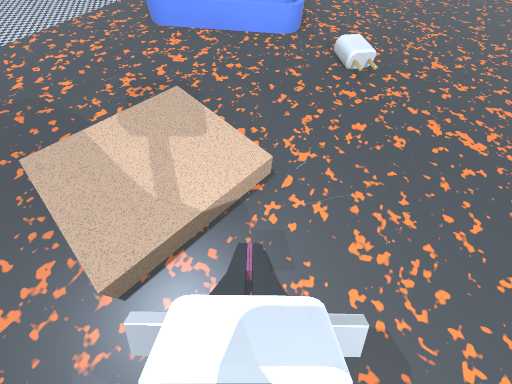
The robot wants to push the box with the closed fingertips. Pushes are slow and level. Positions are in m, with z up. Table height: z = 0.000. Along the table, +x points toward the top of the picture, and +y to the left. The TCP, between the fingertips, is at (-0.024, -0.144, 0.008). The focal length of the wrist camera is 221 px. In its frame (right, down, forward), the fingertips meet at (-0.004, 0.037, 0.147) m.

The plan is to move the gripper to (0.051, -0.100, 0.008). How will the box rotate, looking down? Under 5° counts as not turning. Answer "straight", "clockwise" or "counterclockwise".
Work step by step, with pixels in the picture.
The push goes from (249, 247) to (198, 159).
In the picture, it goes mostly up.
The center of mass is at (154, 166).
The push's line passes right of the center of mass.
Pushing up, right of the center of mass, turns it counterclockwise.
Answer: counterclockwise

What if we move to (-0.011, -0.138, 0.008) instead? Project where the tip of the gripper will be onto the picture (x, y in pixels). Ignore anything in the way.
(241, 229)
